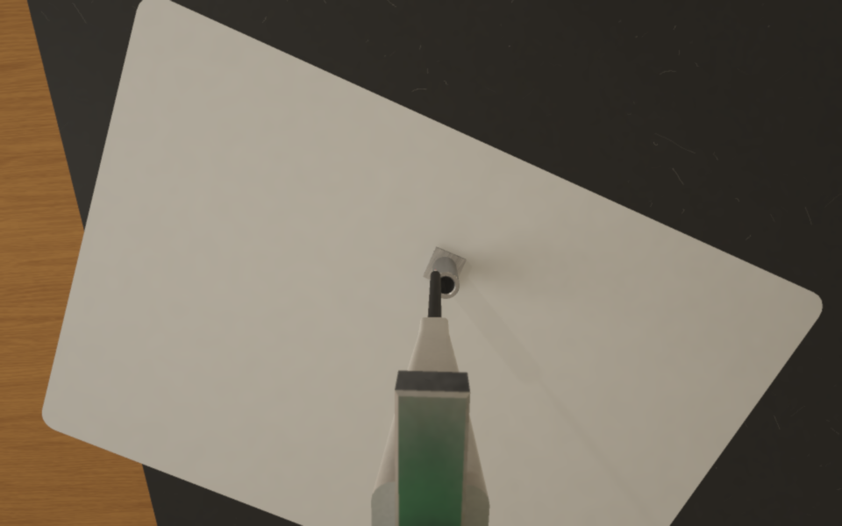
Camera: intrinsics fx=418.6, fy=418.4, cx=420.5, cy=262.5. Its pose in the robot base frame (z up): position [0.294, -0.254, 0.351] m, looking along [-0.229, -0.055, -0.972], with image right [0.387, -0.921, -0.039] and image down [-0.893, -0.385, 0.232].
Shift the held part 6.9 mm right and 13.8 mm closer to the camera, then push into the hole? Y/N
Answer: No. That move goes the wrong way. Move the held part 6.9 mm right and 13.8 mm farther from the camera. Then guide it straight in.
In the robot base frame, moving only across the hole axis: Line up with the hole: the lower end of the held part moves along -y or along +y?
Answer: -y
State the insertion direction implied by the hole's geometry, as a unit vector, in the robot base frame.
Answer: [0.00, 0.00, -1.00]
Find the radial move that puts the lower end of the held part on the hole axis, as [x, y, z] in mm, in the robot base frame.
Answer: [-9.6, -12.1, 0.0]
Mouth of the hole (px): (445, 285)
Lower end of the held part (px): (435, 270)
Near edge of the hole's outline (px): (445, 277)
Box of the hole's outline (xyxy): [436, 276, 454, 294]
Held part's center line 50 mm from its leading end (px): (435, 291)
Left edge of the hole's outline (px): (436, 285)
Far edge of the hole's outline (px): (445, 294)
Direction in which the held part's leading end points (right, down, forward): [0.04, -0.24, 0.97]
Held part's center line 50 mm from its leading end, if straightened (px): (435, 290)
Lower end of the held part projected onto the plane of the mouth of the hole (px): (435, 267)
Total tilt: 1°
